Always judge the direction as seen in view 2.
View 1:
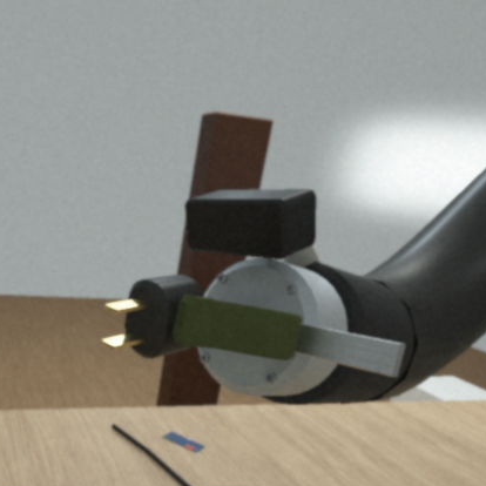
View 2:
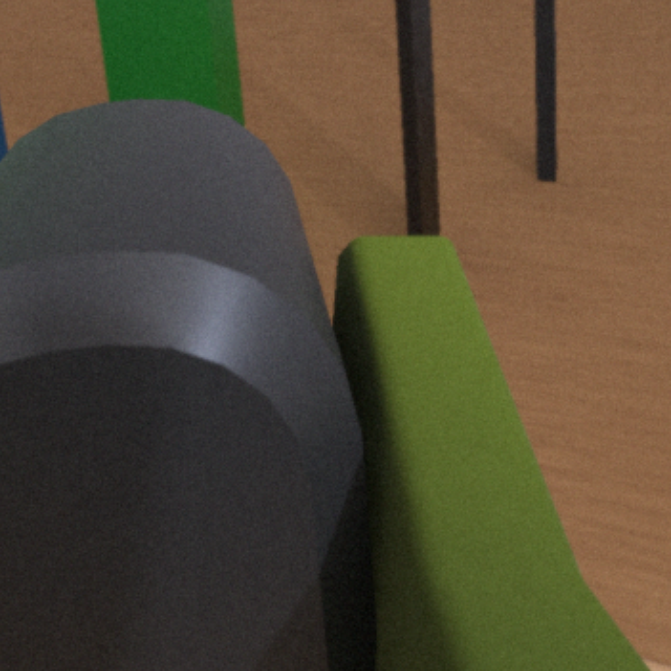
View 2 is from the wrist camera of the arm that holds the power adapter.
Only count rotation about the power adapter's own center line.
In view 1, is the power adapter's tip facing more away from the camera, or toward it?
toward

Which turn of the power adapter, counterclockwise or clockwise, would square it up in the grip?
clockwise
